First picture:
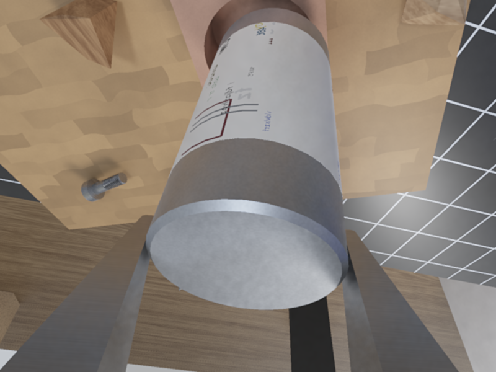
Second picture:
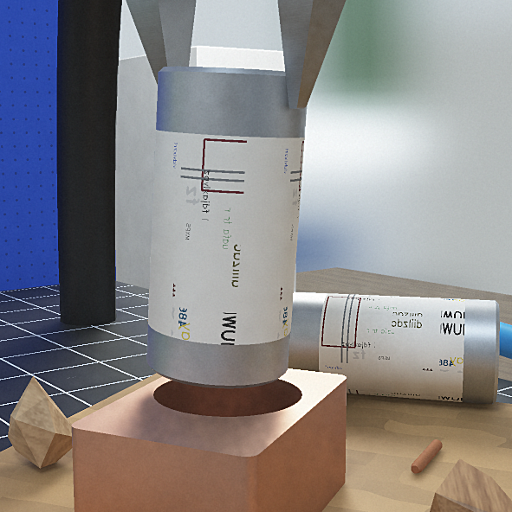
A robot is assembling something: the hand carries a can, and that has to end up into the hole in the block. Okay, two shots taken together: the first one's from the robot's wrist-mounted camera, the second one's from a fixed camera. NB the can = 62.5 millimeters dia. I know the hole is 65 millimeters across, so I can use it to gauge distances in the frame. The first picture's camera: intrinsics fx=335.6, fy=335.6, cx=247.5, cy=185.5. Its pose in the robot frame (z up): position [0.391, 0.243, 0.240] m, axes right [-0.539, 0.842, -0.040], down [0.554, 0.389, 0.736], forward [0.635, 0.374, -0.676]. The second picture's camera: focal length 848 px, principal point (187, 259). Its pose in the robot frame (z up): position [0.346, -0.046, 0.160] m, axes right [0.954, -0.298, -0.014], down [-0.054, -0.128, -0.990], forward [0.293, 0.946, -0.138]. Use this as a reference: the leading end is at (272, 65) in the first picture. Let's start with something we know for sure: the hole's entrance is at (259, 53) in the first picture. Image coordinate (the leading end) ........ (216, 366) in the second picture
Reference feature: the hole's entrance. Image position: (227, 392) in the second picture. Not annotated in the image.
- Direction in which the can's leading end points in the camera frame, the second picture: [-0.05, 0.98, 0.19]
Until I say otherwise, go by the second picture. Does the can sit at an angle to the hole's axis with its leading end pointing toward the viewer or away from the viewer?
Away
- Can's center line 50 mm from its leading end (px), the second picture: (223, 255)
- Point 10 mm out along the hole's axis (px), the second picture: (227, 370)
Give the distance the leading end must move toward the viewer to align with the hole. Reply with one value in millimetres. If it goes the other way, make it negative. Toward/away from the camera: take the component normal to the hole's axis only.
+6.0
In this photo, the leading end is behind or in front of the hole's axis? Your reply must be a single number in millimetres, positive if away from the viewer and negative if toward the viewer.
+6.0
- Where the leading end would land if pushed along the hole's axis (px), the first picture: (272, 56)
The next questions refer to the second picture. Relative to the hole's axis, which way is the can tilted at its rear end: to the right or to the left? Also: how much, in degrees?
Right, 3.6 degrees
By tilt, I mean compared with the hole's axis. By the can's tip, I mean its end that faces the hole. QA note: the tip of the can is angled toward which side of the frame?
Left
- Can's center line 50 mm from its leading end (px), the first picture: (265, 118)
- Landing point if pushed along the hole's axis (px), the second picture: (216, 388)
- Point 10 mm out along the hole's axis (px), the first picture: (259, 61)
